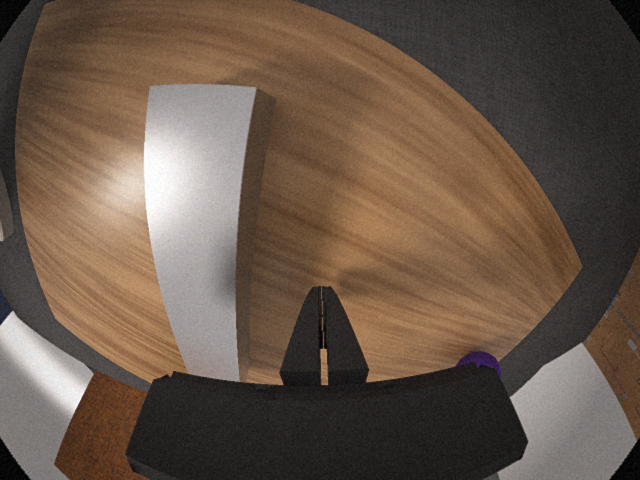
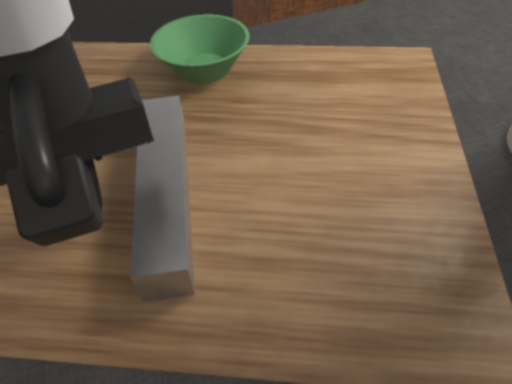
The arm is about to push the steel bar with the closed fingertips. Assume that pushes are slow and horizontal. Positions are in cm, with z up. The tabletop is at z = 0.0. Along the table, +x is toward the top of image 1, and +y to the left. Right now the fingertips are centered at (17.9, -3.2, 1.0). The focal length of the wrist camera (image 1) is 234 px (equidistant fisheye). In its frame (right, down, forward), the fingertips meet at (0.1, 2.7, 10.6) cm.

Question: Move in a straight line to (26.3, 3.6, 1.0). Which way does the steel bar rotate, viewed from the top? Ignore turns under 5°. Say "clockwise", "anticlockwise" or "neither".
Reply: anticlockwise

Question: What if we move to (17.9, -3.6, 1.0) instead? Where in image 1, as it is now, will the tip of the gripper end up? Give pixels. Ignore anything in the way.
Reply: (332, 298)

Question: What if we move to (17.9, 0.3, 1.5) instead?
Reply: (246, 305)

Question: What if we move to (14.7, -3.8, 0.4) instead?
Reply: (331, 331)

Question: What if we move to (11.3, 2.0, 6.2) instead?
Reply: (230, 438)
